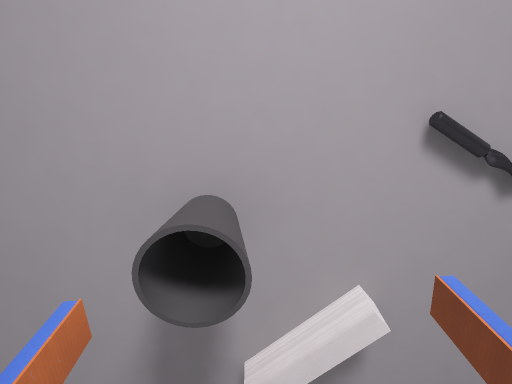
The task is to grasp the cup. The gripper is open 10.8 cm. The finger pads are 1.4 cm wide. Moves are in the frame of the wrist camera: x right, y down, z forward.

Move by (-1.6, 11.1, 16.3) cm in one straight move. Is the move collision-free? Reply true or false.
false

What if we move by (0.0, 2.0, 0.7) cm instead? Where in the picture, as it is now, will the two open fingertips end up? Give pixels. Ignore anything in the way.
(98, 370) and (421, 348)
